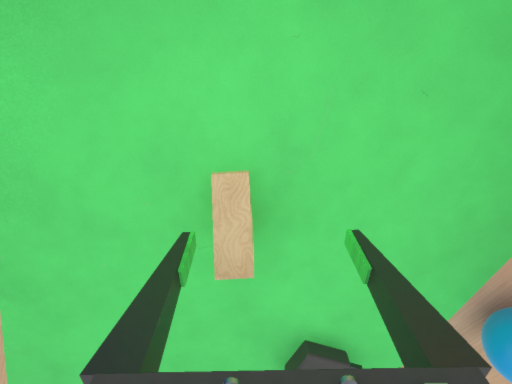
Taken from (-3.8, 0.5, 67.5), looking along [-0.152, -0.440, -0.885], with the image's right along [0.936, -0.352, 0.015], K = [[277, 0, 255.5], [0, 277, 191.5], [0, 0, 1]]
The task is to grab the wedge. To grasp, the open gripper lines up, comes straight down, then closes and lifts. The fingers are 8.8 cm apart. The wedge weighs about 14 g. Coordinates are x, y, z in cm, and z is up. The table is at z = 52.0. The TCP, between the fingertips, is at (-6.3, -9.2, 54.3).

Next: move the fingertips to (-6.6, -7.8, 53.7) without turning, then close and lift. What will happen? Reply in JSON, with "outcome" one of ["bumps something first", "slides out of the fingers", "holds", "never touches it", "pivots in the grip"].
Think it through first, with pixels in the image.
Open fingertips: (182, 215) and (332, 213)
Their height above the table: 1.7 cm
Way in: clear.
The fingers overlap it by 0.6 cm from their tips.
Width at the pads: 2.2 cm
Once gripped, the pads press on it about 15° from head-on.
Weight: about 14 g
Center of mass: (234, 227), 1.0 cm horizontally from the middle of where it's gripped
The pads can hold that.
Answer: {"outcome": "holds"}

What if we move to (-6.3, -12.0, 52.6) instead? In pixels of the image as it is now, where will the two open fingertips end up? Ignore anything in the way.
(218, 253) and (346, 251)

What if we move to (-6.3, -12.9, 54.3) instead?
(221, 281) and (357, 279)
